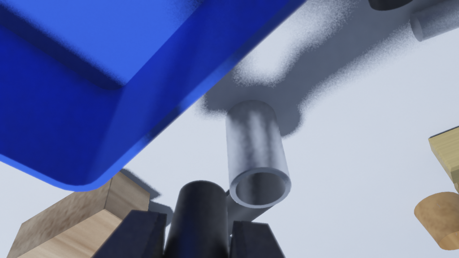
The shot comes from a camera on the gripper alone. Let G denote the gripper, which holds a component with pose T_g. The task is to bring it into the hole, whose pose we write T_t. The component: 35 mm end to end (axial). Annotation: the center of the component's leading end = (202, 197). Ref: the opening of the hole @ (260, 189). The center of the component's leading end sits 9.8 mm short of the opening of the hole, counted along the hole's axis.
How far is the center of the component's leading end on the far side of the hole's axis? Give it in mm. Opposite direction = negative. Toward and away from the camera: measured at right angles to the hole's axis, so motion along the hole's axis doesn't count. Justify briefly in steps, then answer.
Leading end at (202, 197), hole at (260, 189)
Gap along the axis ≈ 9.8 mm
Pushed straight in, it lands at (203, 173)
Its miss has a component of 20.3 px nearer to the camera
Scale that way ≈ 2.05 px/mm
Offset = 20.3 / 2.05 = 9.9 mm
Answer: -9.9

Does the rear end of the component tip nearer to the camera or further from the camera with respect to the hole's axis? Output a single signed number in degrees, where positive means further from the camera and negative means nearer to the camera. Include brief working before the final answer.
If it were straight, the component would be seen about 51° from end-on
It's seen about 47° from end-on
Its rear end leans 51 - 47 = 4° nearer to the camera, so its leading end points further from the camera
Answer: -4

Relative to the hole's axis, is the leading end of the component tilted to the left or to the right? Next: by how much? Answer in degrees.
Right, 4°

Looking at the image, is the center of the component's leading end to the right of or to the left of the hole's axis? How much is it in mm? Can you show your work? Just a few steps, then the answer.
Leading end at (202, 197), hole at (260, 189)
Gap along the axis ≈ 9.8 mm
Pushed straight in, it lands at (203, 173)
Its miss has a component of 56.2 px to the left
Scale that way ≈ 3.06 px/mm
Offset = 56.2 / 3.06 = 18.4 mm
Answer: Left, 18.4 mm
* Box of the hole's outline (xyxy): [235, 172, 285, 205]
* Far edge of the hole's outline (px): (260, 205)
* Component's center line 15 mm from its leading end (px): (198, 239)
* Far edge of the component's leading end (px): (204, 213)
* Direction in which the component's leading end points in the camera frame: [0.03, -0.60, 0.80]
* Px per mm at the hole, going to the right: 3.0
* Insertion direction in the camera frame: [-0.05, -0.65, 0.76]
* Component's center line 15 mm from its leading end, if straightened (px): (202, 241)
